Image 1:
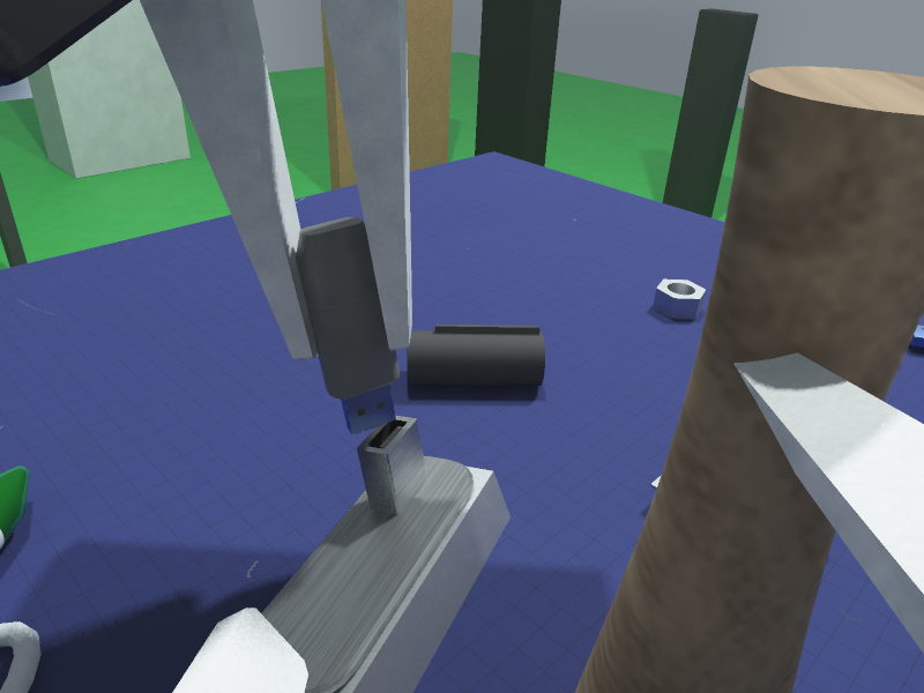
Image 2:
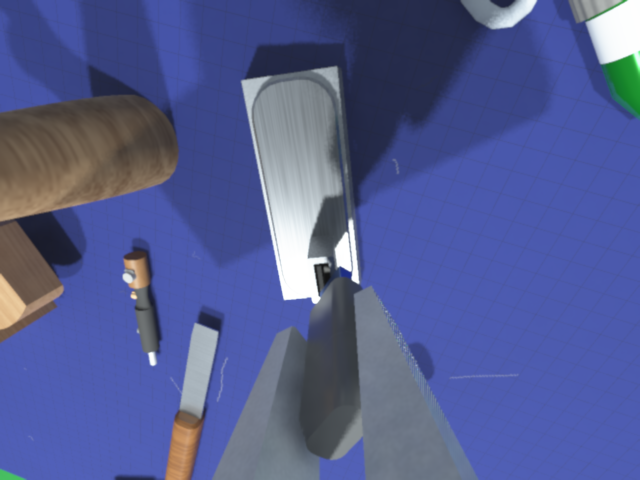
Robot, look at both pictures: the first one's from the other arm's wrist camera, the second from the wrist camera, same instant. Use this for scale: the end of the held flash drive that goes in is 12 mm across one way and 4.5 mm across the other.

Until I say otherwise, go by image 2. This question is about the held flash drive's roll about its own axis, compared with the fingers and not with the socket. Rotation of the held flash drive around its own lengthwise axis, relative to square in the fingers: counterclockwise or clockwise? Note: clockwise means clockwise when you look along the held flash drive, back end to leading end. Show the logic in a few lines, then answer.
Across its leading end, its midline runs from (329, 278) to (341, 285)
Square in the fingers, that would run from (331, 276) to (339, 287)
So it's rolled about 27° counterclockwise
Answer: counterclockwise

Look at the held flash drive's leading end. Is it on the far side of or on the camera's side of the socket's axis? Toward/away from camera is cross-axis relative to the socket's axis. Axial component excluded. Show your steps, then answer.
Image 2: leading end at (335, 282), socket at (323, 280)
Image 1: leading end at (372, 424), socket at (387, 433)
Let g be the gap along the axis, d the offset away from image 2's camera, and s the offset to the right in image 2
s ≈ 4.0 mm
In image 2 it looks 0.4 mm out along the axis: 0.49 g + 0.87 d - 0.03 s = 0.4
In image 1 it looks 3.2 mm out along the axis: 0.85 g + 0.39 d + 0.37 s = 3.2
Solving: g = 2.4 mm, d = -0.7 mm
Answer: camera's side

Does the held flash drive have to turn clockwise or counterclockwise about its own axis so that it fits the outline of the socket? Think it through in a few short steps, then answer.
Across its leading end, its midline runs from (329, 278) to (341, 285)
Matched to the socket, that would run from (328, 282) to (342, 281)
So it's rolled about 39° clockwise
Answer: counterclockwise

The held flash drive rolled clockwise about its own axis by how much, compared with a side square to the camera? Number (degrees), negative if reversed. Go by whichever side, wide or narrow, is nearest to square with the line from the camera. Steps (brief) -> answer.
Across its leading end, its midline runs from (329, 278) to (341, 285)
Square to the camera, that would run from (328, 282) to (342, 282)
So it's rolled about 33° clockwise
Answer: 33

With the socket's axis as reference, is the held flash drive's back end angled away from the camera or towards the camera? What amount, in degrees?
0°
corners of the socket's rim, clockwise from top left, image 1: (390, 419), (407, 421), (383, 449), (366, 446)
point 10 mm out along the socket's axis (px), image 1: (380, 399)
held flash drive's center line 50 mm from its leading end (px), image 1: (333, 236)
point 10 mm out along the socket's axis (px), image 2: (322, 296)
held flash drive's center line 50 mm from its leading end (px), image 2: (338, 421)
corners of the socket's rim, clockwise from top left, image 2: (312, 263), (328, 262), (333, 296), (318, 297)
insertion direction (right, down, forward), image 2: [0.03, -0.38, 0.92]
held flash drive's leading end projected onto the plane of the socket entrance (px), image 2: (335, 278)
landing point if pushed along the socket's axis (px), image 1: (373, 431)
